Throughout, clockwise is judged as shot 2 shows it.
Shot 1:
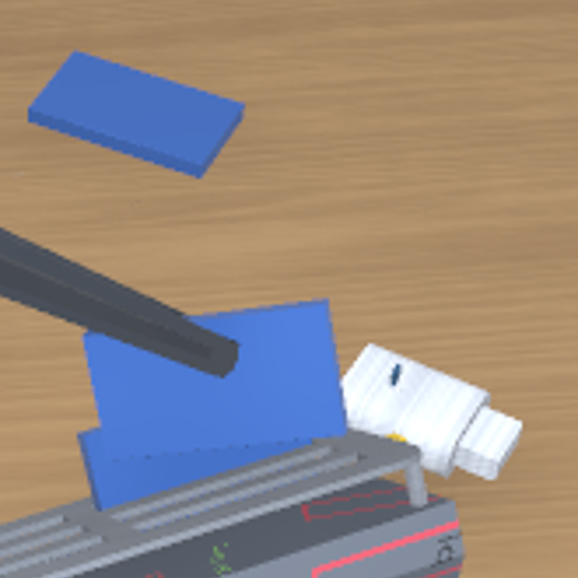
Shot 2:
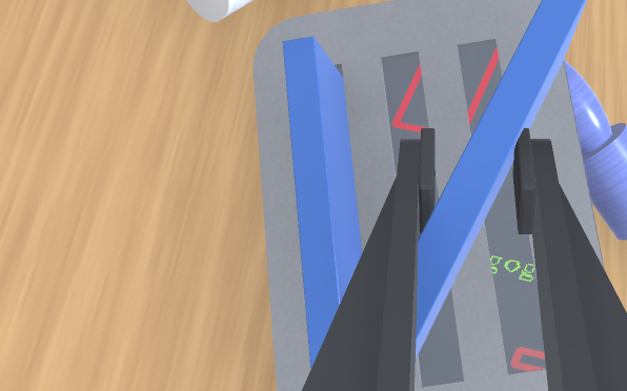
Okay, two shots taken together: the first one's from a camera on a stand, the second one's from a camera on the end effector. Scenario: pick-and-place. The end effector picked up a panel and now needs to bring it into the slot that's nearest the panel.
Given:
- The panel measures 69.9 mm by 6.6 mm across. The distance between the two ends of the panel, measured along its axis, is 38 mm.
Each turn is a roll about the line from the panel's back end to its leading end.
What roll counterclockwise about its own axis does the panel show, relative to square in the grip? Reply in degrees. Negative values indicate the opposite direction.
-27
